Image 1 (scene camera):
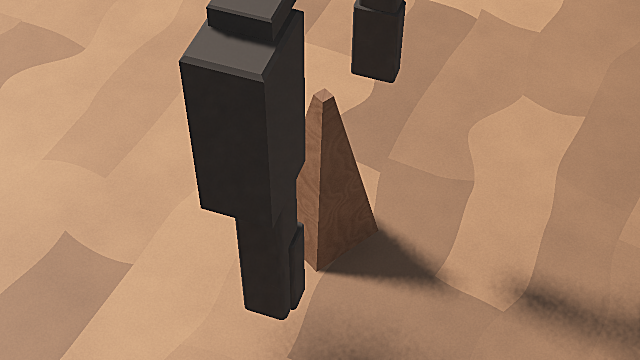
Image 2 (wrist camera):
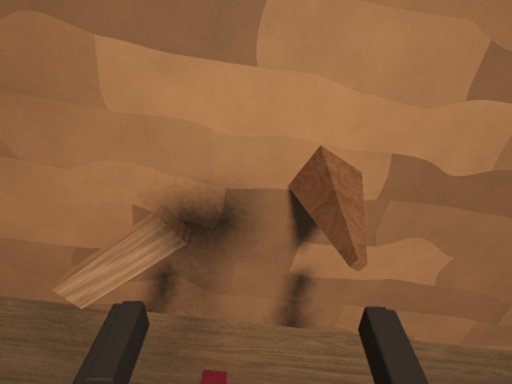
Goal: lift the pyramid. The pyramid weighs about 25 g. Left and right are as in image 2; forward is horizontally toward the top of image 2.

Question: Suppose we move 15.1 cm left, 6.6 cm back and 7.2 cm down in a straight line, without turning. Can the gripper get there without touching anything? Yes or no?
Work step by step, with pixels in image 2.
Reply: Path of the gripper's tip: [253, 315] to [59, 288]
Height above the table: 9.6 cm to 2.4 cm
Nothing is in the way.
Answer: Yes
